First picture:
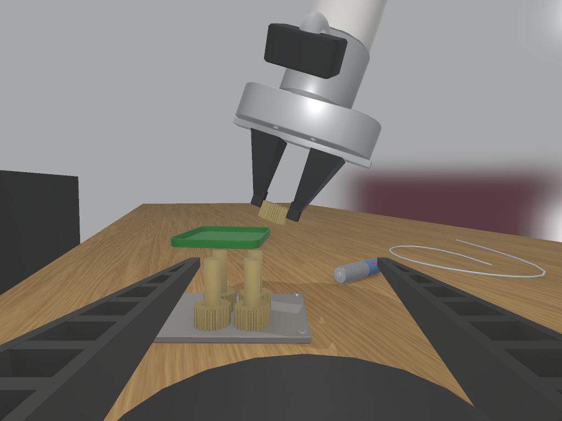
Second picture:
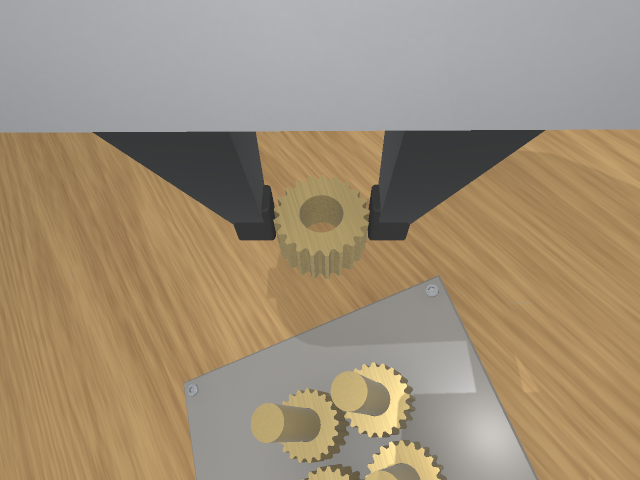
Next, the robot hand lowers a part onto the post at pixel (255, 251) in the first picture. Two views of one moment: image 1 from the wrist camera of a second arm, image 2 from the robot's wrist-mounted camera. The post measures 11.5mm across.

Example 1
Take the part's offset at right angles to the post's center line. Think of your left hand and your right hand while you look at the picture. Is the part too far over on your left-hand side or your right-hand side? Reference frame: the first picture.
It's too far over on the right-hand side.
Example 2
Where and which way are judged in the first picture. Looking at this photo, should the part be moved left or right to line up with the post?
It should be moved left.
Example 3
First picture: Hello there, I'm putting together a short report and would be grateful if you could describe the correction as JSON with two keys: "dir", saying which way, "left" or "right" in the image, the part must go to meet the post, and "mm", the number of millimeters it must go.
{"dir": "left", "mm": 14}
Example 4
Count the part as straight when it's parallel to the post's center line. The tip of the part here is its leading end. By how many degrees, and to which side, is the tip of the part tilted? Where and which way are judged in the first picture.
19° to the left
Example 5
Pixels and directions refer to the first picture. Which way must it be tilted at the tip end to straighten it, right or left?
right
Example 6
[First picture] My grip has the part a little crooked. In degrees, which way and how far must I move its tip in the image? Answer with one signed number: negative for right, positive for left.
-19°
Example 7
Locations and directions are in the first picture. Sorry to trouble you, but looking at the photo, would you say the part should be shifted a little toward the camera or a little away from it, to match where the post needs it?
toward
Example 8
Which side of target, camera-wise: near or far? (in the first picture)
Far.
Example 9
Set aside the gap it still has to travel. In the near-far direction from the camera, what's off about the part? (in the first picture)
It's too far from the camera.
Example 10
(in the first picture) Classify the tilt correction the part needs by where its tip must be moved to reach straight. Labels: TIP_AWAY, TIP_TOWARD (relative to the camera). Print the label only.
TIP_TOWARD
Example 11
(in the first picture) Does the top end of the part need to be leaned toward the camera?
No
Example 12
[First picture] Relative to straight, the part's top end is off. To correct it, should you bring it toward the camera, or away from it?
away
